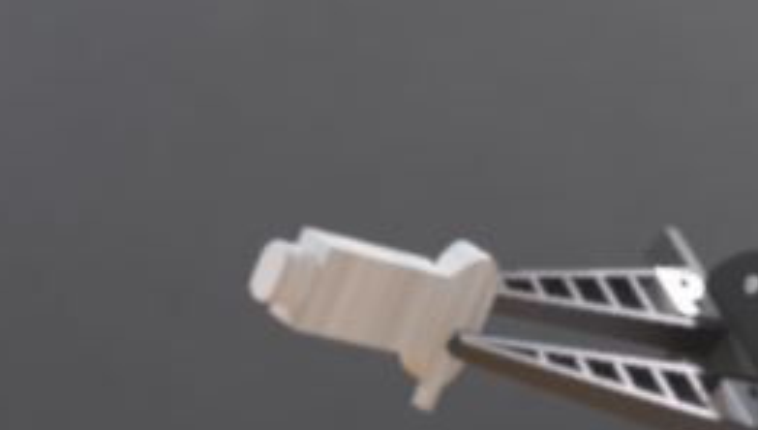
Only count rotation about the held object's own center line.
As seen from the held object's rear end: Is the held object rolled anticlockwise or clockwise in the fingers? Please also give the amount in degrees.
clockwise, 22°
